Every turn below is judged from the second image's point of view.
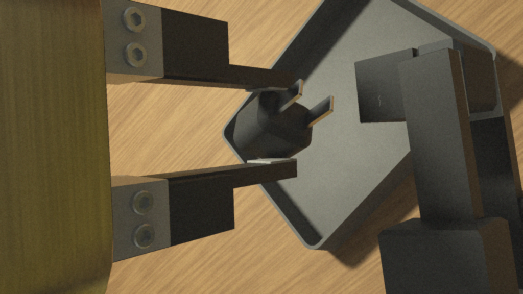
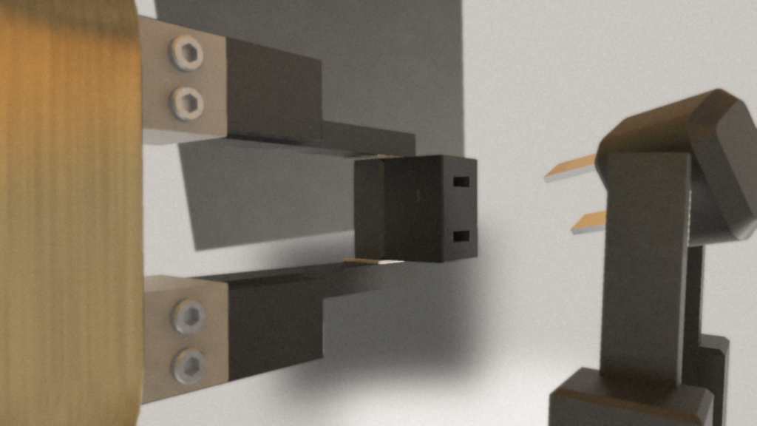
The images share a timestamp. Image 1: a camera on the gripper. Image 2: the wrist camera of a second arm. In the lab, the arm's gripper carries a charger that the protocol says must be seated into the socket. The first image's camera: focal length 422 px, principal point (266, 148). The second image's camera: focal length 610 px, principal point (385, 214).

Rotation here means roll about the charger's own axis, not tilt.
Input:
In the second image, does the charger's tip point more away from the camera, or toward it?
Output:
away
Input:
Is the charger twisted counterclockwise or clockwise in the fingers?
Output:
counterclockwise
